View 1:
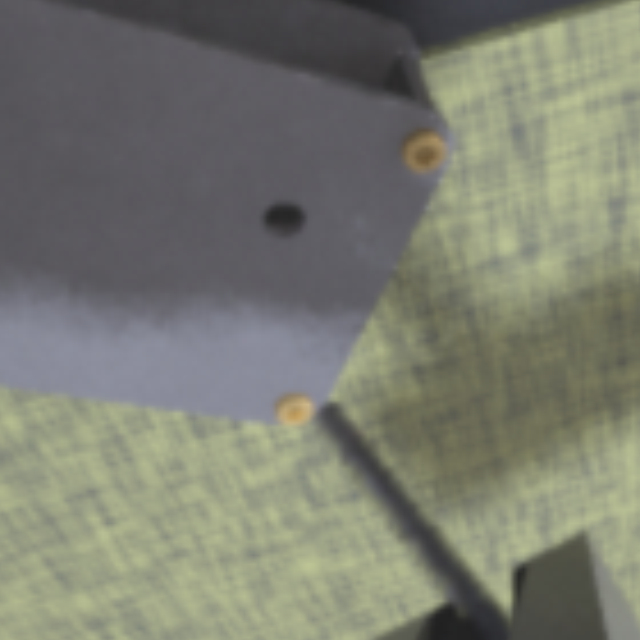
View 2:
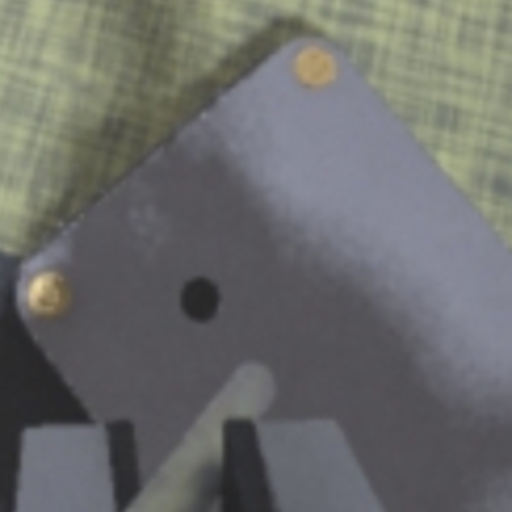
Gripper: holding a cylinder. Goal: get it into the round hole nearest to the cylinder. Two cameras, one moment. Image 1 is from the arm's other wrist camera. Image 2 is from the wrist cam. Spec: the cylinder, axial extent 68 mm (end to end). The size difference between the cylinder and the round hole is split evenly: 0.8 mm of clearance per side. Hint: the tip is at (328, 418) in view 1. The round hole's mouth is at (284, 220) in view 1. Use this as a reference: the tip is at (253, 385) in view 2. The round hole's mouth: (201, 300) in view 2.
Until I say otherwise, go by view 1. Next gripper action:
Swing the cylinder's tail end 16° left and 7° to the far side, pivoting on its tip. Shift the cylinder 1.4 mm right and 4.9 mm to the far side. Then slide it straight in.
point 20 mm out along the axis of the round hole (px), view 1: (310, 313)
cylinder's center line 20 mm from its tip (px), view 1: (402, 512)
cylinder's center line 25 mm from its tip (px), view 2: (222, 432)
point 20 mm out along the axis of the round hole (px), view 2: (221, 314)
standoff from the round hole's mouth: 44.1 mm
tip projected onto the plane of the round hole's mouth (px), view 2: (200, 336)
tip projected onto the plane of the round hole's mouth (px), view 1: (267, 195)
